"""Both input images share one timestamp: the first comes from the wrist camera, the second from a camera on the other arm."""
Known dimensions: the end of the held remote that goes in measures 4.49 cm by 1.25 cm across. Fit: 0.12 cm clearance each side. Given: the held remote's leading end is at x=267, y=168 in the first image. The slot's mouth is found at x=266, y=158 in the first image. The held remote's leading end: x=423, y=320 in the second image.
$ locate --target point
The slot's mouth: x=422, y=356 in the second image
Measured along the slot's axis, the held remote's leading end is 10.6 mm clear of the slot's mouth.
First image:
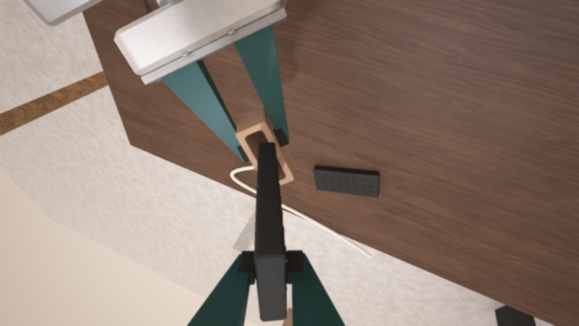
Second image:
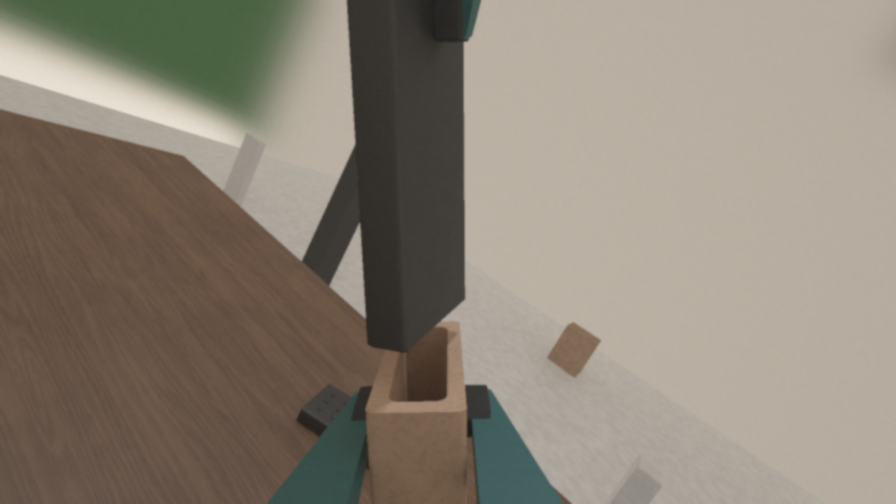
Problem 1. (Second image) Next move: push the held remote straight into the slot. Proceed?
Not yet. Twist the held remote 23 degrees counterclockwise, as seen from its back end. Move the held remote 2.9 mm towards the camera. Then guide it straight in.
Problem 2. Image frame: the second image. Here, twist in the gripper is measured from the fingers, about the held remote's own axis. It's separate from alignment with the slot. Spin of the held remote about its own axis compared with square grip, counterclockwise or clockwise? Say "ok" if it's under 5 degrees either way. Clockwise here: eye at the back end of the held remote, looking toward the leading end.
ok
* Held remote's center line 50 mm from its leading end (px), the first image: x=269, y=213
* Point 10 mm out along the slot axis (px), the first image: x=266, y=165
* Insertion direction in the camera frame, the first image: [-0.09, -0.50, 0.86]
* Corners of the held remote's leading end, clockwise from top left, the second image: x=369, y=346, x=435, y=297, x=463, y=301, x=404, y=353
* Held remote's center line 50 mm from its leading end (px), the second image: x=418, y=154
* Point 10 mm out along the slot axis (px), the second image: x=421, y=326
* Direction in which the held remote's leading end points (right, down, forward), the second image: [0.01, 0.98, 0.21]
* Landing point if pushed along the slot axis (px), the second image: x=423, y=352
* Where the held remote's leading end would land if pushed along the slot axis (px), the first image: x=267, y=161
